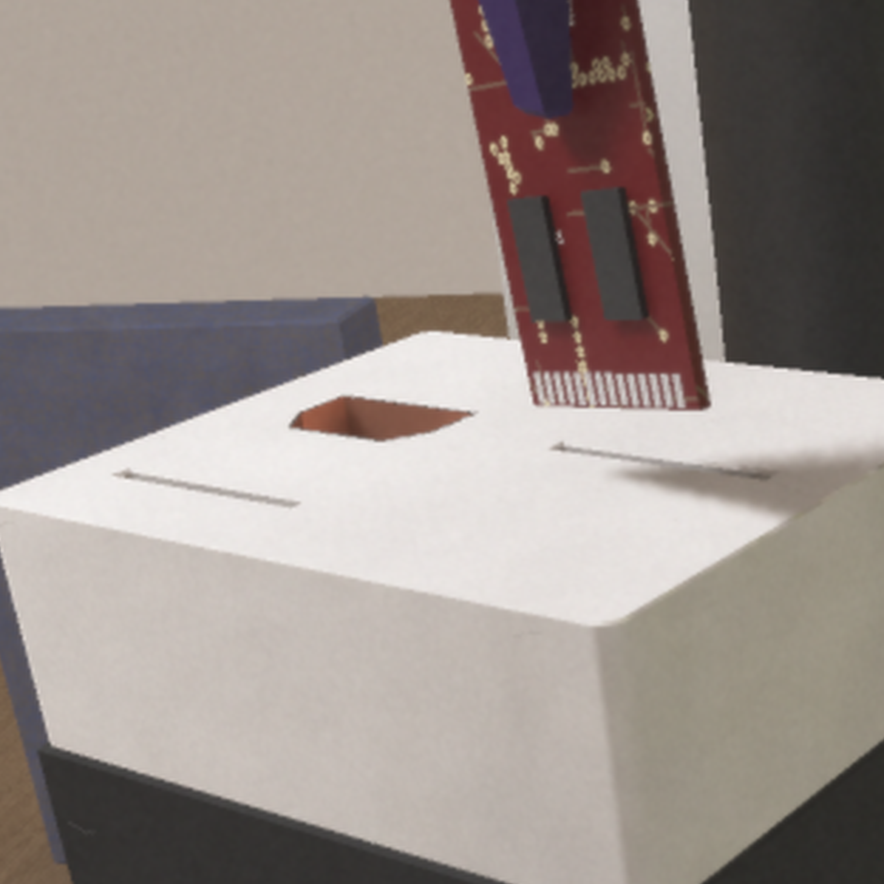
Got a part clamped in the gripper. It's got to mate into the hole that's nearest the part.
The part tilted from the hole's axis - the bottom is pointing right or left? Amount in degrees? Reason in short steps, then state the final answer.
Bottom at (618, 407)
30 mm back along its center line: (564, 130)
If it were straight, that would be at (586, 130)
The difference has a component of 22.1 px left
At about 9.51 px/mm, that's 22.1 / 9.51 = 2.3 mm
Its tail end leans asin(2.3 / 30) = 4° that way, so its bottom points right
=> Right, 4°

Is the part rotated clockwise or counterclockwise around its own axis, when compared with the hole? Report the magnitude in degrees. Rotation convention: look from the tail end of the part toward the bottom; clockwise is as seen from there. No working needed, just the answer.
Clockwise, 14°

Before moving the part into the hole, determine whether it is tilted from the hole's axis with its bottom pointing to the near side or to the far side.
Near side

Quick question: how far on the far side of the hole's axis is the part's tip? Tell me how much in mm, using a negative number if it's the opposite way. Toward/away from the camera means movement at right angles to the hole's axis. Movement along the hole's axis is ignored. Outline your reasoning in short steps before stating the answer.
Bottom at (618, 407), hole at (660, 459)
Gap along the axis ≈ 10.9 mm
Pushed straight in, it lands at (629, 500)
Its miss has a component of 36.8 px to the near side
Scale that way ≈ 2.74 px/mm
Offset = 36.8 / 2.74 = 13.4 mm
=> -13.4

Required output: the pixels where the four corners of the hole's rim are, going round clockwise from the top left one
(551, 448), (563, 442), (776, 472), (764, 478)

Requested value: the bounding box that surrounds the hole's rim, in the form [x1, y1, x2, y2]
[551, 442, 776, 478]

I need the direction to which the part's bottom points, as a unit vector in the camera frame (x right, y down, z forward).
[0.17, 0.94, 0.30]

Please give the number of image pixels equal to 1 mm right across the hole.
8.4

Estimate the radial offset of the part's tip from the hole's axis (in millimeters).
14.1 mm
